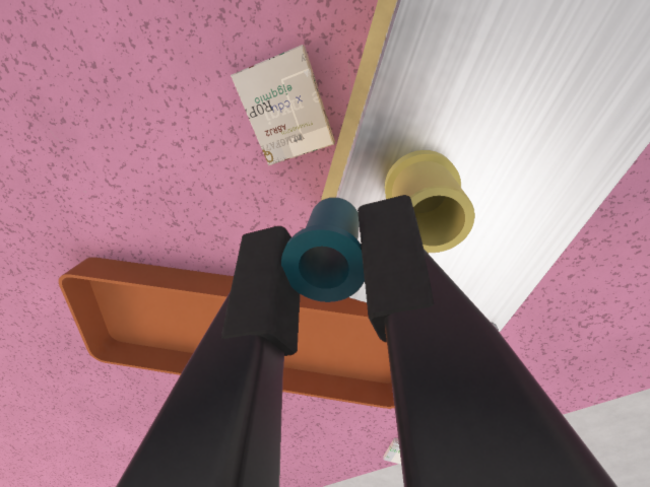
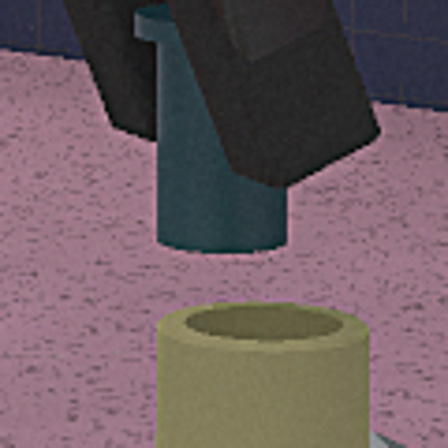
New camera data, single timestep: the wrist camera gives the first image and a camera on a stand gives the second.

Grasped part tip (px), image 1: (334, 220)
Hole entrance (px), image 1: (435, 221)
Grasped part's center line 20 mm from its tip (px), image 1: (324, 265)
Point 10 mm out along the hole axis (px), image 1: (444, 241)
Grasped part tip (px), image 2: (222, 241)
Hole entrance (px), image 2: (263, 323)
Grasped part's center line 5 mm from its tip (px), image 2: (222, 186)
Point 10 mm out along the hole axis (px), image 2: (264, 206)
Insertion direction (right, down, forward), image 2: [0.00, 1.00, 0.05]
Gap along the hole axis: 2.2 mm
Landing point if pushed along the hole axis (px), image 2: (222, 265)
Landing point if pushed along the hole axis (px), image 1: (335, 216)
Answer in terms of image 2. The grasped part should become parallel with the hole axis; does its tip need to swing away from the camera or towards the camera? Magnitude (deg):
0°
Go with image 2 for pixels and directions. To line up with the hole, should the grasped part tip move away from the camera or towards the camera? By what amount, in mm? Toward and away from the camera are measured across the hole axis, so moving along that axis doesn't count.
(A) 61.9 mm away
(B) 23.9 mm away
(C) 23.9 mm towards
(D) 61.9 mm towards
C
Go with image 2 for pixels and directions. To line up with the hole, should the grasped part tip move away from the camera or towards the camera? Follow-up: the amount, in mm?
Towards, 23.9 mm
